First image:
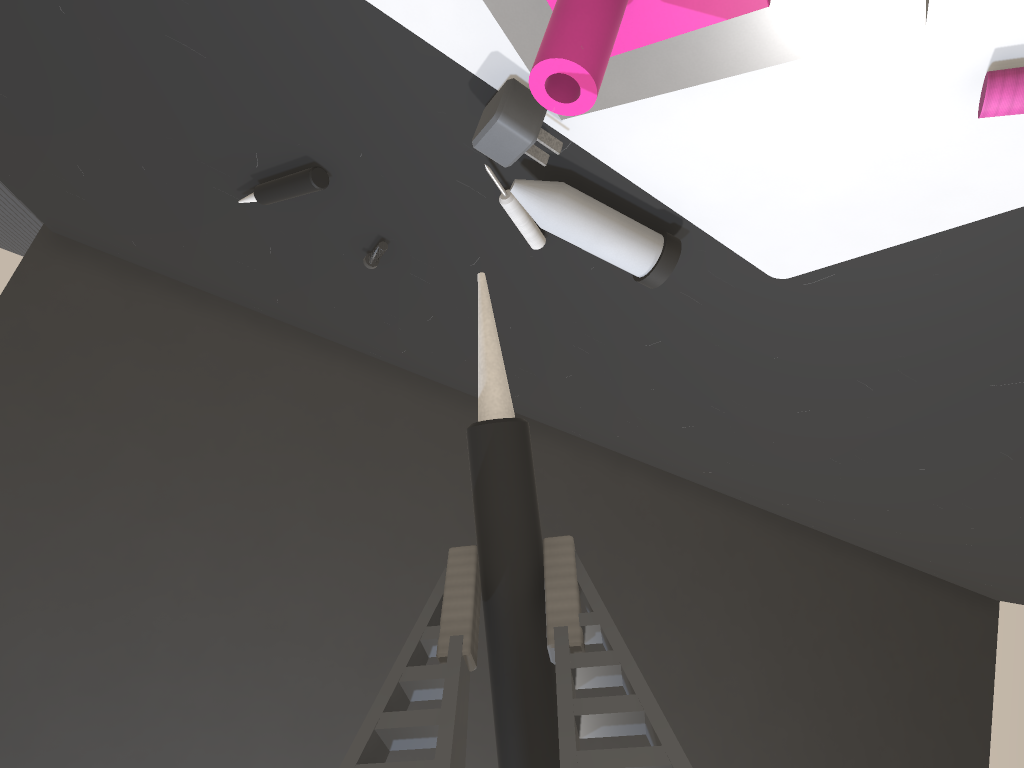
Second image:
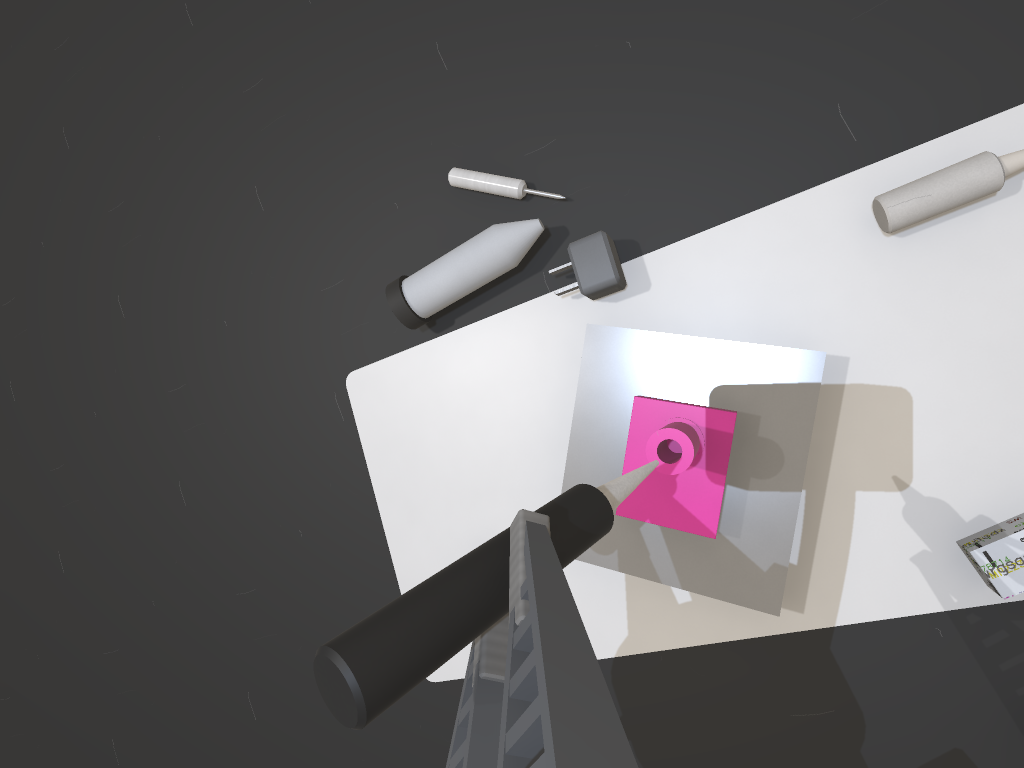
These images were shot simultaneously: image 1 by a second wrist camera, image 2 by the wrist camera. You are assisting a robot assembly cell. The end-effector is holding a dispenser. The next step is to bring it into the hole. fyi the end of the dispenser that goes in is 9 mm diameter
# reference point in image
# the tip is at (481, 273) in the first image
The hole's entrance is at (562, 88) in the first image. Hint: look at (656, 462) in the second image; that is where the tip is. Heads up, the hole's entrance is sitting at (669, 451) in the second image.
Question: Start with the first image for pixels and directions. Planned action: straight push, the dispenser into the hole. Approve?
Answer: Not yet. Swing the dispenser's tail end 23.9° to the left, pivoting on its tip. Shift the dispenser 4 mm to the right and 1 mm nearer to the camera. Then push it straight in.
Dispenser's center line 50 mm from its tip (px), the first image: (502, 474)
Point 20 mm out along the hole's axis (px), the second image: (663, 457)
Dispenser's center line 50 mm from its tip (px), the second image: (564, 527)
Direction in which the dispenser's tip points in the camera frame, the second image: [0.65, -0.23, 0.72]
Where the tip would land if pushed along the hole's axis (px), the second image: (675, 443)
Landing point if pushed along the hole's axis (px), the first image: (547, 86)
